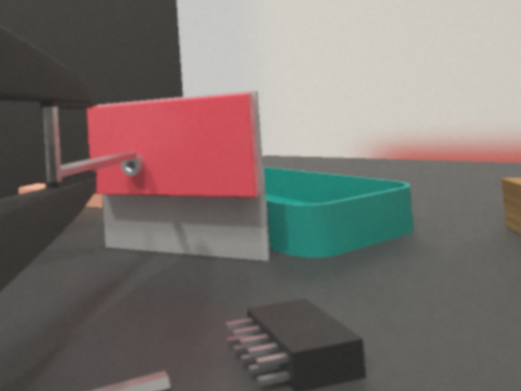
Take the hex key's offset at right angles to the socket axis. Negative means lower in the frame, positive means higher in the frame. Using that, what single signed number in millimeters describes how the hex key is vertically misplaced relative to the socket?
+5 mm
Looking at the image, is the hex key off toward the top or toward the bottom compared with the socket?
It's off toward the top of the image.
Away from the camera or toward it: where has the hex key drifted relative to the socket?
Toward it
